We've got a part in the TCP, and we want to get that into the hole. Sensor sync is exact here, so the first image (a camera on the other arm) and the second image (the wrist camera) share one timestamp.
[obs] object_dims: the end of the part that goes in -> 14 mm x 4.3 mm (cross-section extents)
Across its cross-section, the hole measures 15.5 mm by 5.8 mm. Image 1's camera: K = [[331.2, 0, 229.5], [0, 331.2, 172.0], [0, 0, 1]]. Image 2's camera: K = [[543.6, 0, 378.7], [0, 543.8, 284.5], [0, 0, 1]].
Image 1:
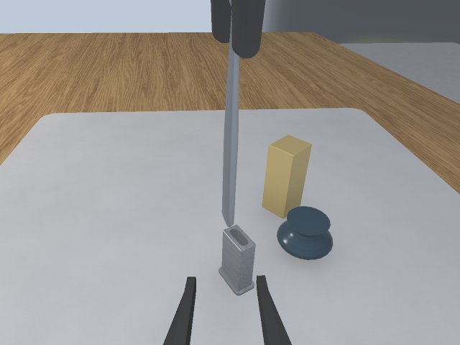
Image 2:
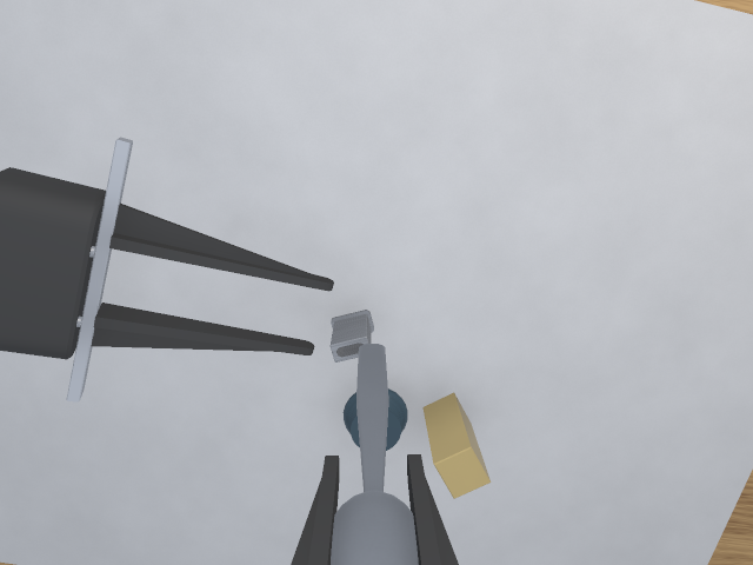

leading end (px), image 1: (227, 222)
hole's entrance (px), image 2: (350, 349)
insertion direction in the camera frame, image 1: [-0.03, 0.83, 0.55]
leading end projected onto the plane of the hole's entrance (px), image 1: (227, 225)

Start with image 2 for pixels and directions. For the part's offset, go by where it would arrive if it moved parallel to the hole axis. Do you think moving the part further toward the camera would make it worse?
Yes

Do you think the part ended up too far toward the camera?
Yes
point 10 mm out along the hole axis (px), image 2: (350, 357)
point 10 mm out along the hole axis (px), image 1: (239, 224)

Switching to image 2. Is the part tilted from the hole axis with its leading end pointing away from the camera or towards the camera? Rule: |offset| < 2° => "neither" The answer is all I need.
neither
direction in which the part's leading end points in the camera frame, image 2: [-0.02, -0.29, 0.96]
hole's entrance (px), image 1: (238, 236)
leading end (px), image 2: (371, 345)

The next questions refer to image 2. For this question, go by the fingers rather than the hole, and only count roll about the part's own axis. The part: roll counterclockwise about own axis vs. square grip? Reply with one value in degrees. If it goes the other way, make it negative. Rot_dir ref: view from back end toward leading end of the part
0
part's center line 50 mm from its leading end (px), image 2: (372, 390)
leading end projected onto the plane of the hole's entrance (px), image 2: (371, 343)

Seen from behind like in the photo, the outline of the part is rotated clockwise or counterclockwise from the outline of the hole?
clockwise
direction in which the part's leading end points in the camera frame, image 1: [-0.03, 0.83, 0.55]

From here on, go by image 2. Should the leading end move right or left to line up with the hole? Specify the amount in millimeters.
left, 11.2 mm
